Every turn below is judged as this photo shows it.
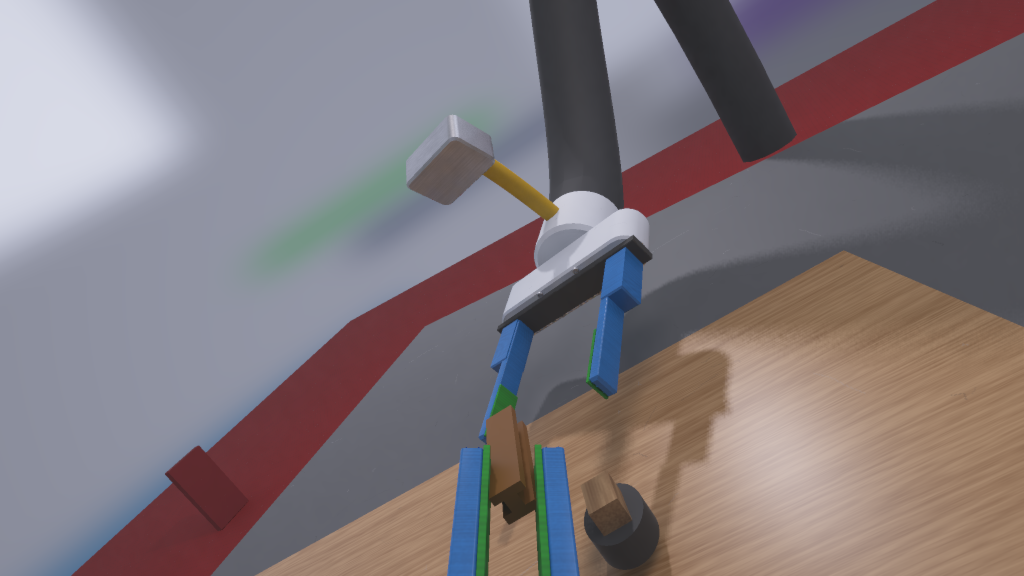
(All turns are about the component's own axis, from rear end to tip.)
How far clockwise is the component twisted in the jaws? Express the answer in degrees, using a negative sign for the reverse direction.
-32.3

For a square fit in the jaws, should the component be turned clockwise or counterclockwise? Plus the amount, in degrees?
Clockwise, 32.3°

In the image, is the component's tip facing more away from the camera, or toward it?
Away
